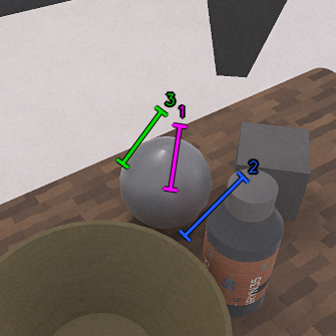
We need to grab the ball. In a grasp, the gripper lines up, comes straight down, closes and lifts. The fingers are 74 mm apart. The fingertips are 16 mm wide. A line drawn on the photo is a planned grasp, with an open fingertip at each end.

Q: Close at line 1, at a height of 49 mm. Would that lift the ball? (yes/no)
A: no
